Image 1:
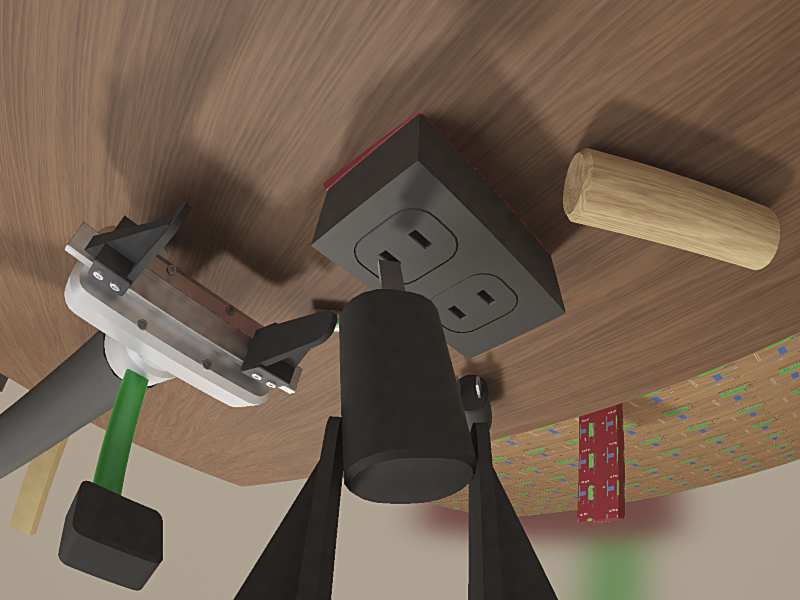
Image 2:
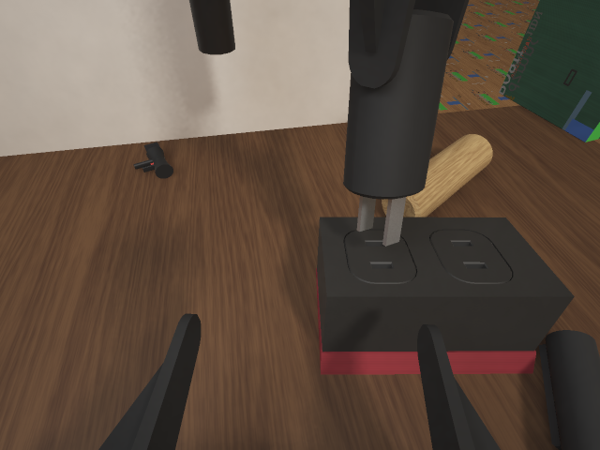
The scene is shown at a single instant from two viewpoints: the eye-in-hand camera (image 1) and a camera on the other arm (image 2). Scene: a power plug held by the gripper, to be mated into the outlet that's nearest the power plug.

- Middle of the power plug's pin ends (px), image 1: (383, 279)
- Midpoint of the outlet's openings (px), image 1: (405, 249)
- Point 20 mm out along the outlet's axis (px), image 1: (402, 297)
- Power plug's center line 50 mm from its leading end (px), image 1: (403, 421)
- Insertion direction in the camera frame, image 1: [0.05, -0.75, 0.67]
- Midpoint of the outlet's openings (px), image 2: (378, 253)
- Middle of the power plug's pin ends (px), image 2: (377, 236)
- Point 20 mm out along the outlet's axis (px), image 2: (387, 210)
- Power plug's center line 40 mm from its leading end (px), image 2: (391, 115)
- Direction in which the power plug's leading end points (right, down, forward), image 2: [-0.02, 0.91, 0.41]
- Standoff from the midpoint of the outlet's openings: 12.3 mm
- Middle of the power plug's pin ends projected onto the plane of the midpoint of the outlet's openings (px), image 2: (372, 263)
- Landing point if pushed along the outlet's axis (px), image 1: (386, 251)
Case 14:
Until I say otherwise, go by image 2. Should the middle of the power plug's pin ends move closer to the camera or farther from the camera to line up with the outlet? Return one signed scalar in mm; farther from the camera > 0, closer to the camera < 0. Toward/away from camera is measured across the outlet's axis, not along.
+5.8
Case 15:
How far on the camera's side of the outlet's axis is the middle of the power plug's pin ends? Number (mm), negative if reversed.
+5.8
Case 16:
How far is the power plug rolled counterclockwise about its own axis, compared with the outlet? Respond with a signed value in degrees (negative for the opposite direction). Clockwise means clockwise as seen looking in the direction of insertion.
+32
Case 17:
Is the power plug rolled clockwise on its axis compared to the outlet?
No
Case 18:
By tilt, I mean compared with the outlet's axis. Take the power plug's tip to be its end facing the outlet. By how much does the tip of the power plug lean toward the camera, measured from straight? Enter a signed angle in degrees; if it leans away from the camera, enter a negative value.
12°
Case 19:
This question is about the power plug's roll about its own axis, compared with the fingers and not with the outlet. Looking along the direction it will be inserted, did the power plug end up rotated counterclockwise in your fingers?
No
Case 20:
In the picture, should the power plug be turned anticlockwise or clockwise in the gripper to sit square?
anticlockwise
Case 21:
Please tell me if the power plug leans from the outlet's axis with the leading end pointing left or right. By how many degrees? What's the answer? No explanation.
Right, 3 degrees
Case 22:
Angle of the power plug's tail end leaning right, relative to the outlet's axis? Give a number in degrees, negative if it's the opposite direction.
-3
